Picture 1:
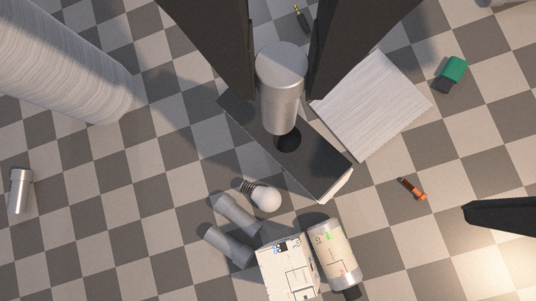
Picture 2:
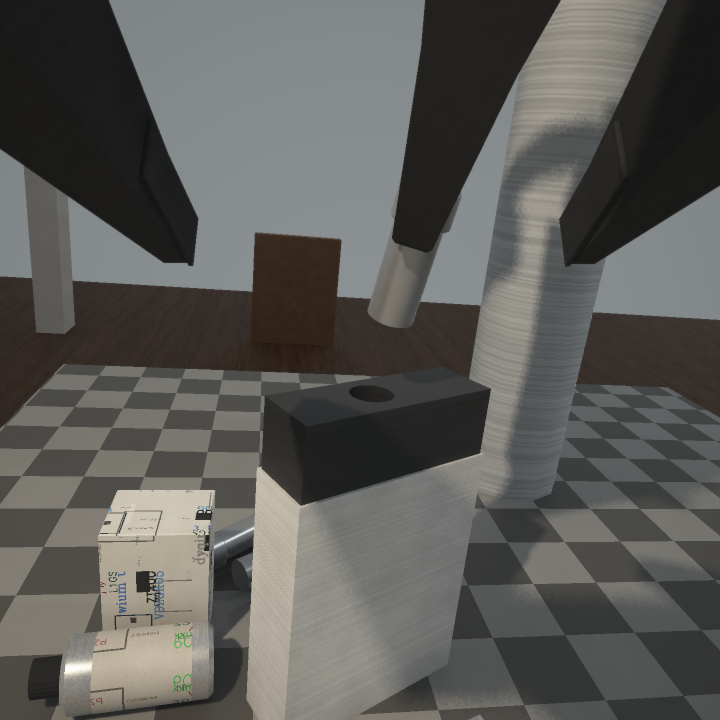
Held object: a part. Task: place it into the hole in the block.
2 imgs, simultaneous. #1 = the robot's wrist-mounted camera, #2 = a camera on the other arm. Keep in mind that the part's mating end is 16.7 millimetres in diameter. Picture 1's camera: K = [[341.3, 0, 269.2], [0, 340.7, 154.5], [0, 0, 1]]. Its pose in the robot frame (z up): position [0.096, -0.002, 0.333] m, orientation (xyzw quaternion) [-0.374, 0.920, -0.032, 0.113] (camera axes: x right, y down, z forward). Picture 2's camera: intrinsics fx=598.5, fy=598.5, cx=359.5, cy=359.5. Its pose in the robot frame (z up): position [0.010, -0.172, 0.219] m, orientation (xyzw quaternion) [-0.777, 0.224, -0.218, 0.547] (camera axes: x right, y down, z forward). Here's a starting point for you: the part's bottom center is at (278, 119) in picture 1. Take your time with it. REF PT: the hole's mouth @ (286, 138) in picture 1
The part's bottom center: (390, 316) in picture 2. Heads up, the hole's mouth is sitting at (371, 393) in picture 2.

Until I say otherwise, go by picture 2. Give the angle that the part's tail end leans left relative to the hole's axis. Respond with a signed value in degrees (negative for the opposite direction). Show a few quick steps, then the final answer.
Bottom at (390, 316)
20 mm back along its center line: (406, 264)
If it were straight, that would be at (396, 259)
The difference has a component of 10.2 px right
At about 2.92 px/mm, that's 10.2 / 2.92 = 3.5 mm
Its tail end leans asin(3.5 / 20) = 10° that way, so its bottom points left
Answer: -10
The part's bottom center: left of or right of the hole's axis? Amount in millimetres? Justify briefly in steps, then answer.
Bottom at (390, 316), hole at (371, 393)
Gap along the axis ≈ 30.2 mm
Pushed straight in, it lands at (381, 395)
Its miss has a component of 10.0 px right
Scale that way ≈ 2.69 px/mm
Offset = 10.0 / 2.69 = 3.7 mm
Answer: 3.7 mm right
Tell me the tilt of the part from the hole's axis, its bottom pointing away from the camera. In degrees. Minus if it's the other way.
+11
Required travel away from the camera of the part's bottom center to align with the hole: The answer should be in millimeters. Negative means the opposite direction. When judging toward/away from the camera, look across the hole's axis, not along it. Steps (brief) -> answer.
Picture 2: bottom at (390, 316), hole at (371, 393)
Picture 1: bottom at (278, 119), hole at (286, 138)
Let g be the gap along the axis, d the offset away from picture 2's camera, and s the offset to the right in picture 2
s ≈ 3.7 mm
In picture 2 it looks 28.1 mm out along the axis: 0.93 g + 0.36 d = 28.1
In picture 1 it looks 2.2 mm across the axis (right is positive): -0.87 d + 0.49 s = 2.2
Solving: g = 30.4 mm, d = -0.4 mm
Answer: +0.4
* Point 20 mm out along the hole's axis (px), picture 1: (281, 131)
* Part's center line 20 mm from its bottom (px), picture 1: (279, 100)
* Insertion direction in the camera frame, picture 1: [0.18, 0.14, 0.97]
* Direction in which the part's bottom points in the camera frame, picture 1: [0.00, 0.33, 0.94]
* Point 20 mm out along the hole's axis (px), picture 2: (377, 342)
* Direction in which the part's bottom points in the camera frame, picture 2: [-0.25, 0.84, 0.49]
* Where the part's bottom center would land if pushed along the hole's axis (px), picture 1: (287, 132)
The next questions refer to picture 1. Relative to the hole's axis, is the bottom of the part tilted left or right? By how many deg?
10° left
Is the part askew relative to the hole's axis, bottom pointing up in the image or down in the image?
Down
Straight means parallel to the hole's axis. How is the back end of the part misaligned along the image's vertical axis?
Tilted up
